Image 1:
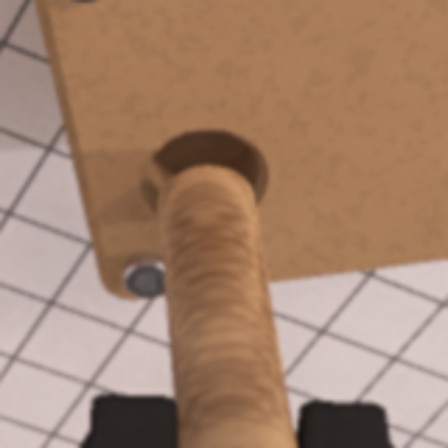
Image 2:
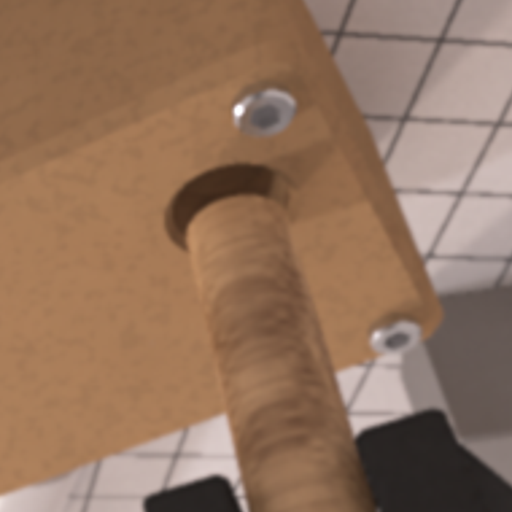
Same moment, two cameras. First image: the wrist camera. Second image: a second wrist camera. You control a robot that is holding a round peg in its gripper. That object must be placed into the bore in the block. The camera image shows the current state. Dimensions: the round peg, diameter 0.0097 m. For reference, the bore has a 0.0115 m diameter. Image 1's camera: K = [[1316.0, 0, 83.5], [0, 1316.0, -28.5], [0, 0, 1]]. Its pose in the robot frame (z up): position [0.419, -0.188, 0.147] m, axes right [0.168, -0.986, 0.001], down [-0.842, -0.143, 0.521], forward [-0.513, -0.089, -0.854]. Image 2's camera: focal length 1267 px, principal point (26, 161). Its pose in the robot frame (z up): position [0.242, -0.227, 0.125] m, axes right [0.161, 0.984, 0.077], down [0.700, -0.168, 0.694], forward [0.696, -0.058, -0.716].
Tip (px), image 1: (205, 203)
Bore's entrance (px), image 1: (204, 179)
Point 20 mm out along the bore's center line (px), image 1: (221, 324)
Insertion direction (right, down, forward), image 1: [0.00, -0.52, 0.85]
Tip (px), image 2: (237, 230)
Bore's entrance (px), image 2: (232, 212)
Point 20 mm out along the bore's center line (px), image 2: (277, 381)
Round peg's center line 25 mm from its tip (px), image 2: (298, 460)
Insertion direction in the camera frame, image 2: [-0.08, -0.69, 0.72]
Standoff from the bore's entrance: 2.9 mm
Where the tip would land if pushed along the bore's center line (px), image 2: (231, 208)
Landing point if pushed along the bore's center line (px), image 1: (203, 184)
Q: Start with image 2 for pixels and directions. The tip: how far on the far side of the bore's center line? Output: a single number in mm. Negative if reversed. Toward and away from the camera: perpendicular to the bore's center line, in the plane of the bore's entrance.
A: -0.6
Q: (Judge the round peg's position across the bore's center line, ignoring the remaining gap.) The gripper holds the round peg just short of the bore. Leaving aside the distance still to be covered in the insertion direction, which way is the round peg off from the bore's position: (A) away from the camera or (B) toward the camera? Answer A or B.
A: B
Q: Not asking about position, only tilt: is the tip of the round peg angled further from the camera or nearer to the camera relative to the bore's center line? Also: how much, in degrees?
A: Nearer, 1°
